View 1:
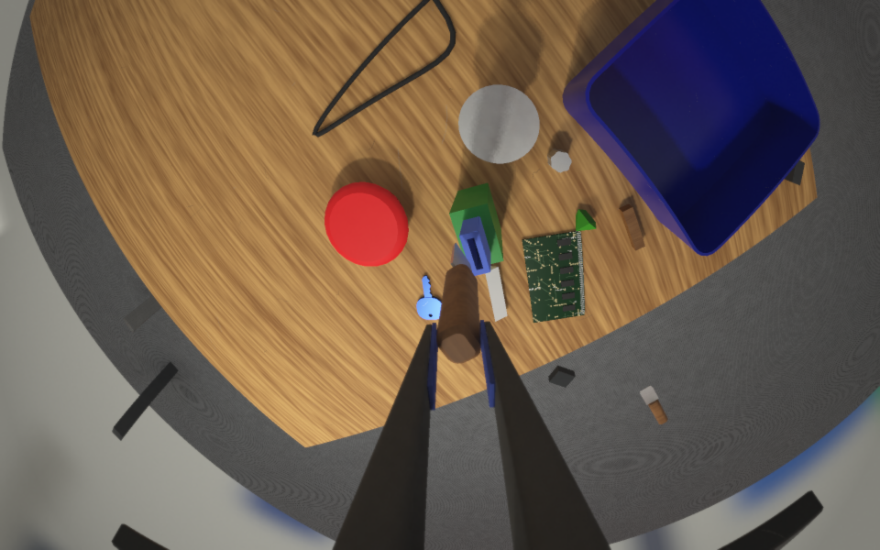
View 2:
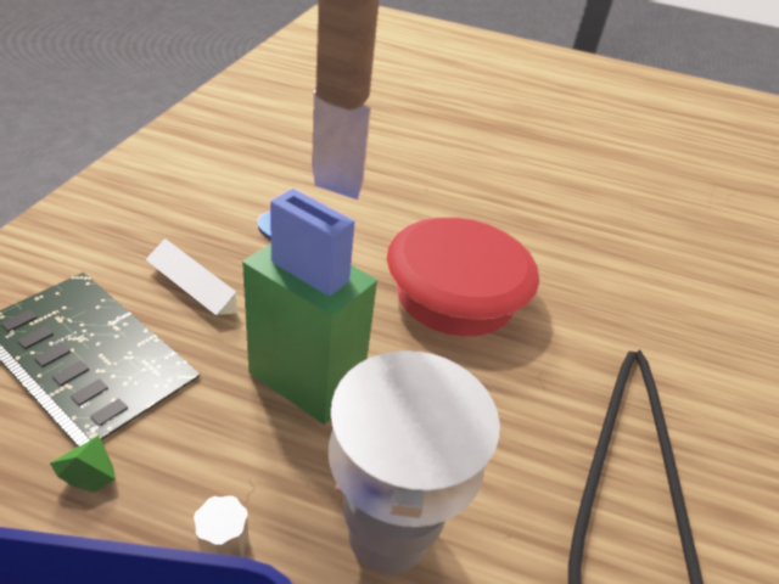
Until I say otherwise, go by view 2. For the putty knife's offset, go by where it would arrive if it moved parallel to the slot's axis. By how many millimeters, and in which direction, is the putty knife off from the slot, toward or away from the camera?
1.2 mm away from the camera

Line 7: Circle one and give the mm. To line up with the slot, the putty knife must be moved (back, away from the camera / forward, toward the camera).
Forward, toward the camera, 1.2 mm

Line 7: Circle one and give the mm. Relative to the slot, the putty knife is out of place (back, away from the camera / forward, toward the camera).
Back, away from the camera, 1.2 mm

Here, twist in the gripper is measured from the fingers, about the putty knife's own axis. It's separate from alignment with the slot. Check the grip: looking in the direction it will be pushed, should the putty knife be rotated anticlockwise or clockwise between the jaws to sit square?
It should be rotated clockwise between the jaws.

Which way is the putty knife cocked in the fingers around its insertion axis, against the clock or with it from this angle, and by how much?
Against the clock, 30°

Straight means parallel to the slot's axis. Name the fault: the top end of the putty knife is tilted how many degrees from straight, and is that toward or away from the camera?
6 degrees toward the camera

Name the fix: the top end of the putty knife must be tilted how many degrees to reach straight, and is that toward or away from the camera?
6 degrees away from the camera

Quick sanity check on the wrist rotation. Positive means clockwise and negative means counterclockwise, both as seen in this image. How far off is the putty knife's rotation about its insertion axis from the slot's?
-16°

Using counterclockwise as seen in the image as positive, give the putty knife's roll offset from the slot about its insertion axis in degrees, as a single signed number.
16

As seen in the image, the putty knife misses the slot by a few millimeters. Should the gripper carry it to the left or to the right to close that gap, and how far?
To the left, 7.8 mm
